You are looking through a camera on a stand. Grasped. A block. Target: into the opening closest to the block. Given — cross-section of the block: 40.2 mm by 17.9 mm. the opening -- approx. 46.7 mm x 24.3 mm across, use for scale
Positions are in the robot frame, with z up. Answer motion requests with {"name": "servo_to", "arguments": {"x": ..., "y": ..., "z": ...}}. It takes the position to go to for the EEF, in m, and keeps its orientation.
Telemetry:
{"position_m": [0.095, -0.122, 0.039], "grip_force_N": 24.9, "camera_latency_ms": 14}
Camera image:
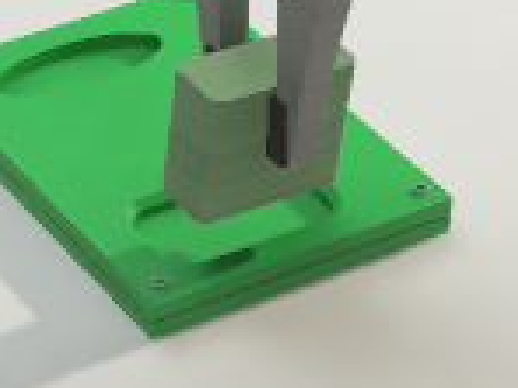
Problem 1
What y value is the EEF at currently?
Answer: -0.122 m

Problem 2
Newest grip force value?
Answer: 24.9 N

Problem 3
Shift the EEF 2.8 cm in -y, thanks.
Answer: {"name": "servo_to", "arguments": {"x": 0.095, "y": -0.150, "z": 0.039}}
